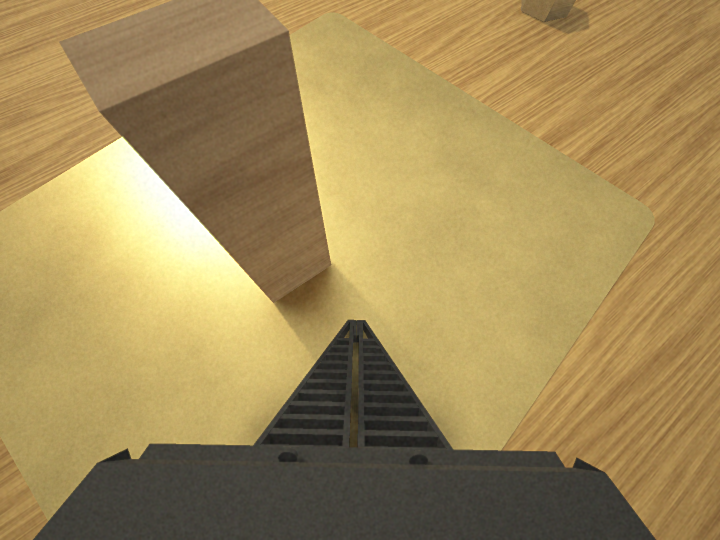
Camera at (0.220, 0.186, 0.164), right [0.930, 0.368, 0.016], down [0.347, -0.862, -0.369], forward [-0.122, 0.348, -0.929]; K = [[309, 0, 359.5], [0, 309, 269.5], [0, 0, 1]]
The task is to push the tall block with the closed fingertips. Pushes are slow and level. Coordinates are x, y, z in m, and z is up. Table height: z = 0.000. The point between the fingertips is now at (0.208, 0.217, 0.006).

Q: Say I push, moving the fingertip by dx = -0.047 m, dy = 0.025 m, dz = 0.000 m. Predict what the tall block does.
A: It slides, and turns counterclockwise by about 25° (seen from above).

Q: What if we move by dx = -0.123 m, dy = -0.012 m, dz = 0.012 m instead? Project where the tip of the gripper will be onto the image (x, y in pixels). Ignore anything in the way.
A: (126, 252)
